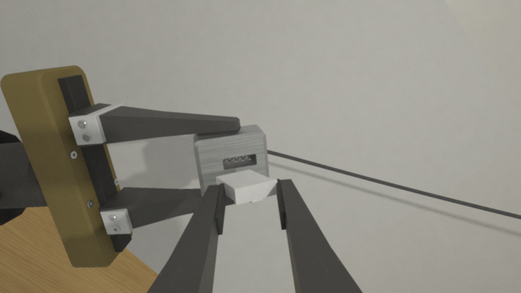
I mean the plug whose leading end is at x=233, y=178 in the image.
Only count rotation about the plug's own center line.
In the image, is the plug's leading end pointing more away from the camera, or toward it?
Away
